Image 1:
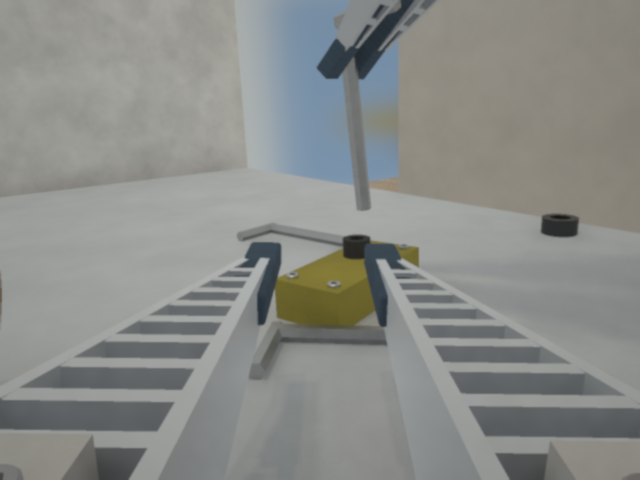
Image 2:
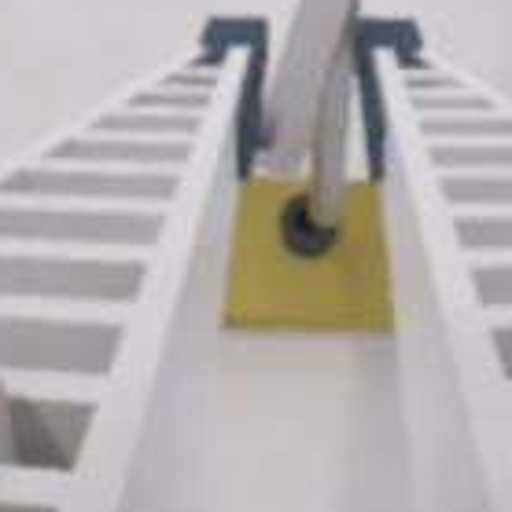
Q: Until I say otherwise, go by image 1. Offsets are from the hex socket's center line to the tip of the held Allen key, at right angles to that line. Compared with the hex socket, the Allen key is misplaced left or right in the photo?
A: Right
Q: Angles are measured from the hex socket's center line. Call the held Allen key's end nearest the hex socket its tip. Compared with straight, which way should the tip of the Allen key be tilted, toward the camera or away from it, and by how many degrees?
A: Away from the camera, 2.7°
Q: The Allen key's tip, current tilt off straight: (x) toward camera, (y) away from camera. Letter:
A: x
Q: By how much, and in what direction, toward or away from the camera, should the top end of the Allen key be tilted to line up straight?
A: 2.7° toward the camera
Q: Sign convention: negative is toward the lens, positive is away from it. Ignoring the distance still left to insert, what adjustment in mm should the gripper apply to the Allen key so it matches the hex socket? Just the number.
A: -1.5
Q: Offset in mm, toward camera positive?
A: -1.5 mm
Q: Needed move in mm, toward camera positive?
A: 1.5 mm
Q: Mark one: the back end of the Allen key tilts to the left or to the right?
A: left
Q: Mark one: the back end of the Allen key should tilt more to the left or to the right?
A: right
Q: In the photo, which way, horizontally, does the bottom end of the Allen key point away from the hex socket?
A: Right
